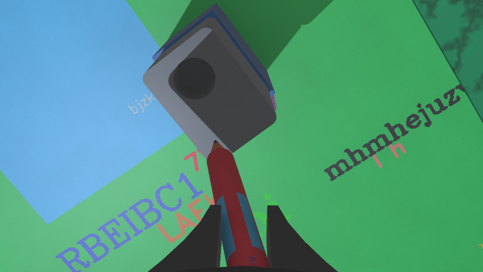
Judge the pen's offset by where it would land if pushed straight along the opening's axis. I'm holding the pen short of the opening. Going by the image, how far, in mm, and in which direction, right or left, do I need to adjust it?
8 mm, left
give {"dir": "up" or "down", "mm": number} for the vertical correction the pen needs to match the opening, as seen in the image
{"dir": "up", "mm": 22}
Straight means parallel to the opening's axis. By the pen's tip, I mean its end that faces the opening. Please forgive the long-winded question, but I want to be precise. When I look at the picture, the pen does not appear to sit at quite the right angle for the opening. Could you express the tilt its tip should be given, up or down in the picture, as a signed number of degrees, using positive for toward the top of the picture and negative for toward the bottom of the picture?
-2°
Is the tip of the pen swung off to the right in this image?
No.
